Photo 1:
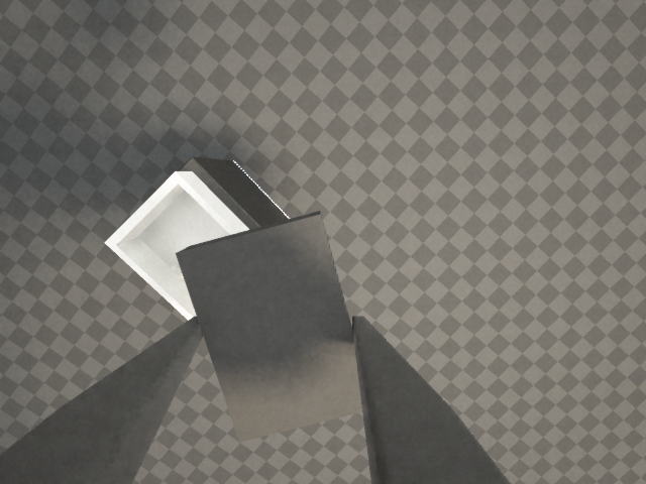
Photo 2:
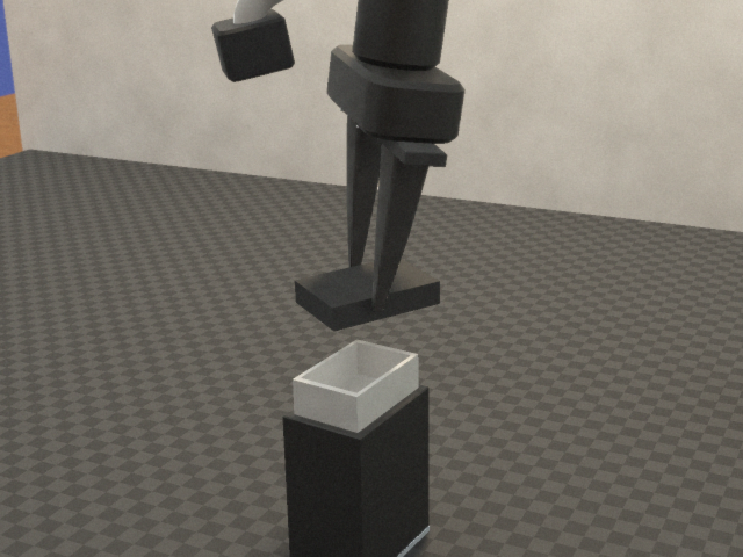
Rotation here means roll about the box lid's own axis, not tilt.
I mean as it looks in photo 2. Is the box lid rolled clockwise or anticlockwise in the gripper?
Anticlockwise
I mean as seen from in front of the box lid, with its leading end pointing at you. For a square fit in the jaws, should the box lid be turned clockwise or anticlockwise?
Anticlockwise
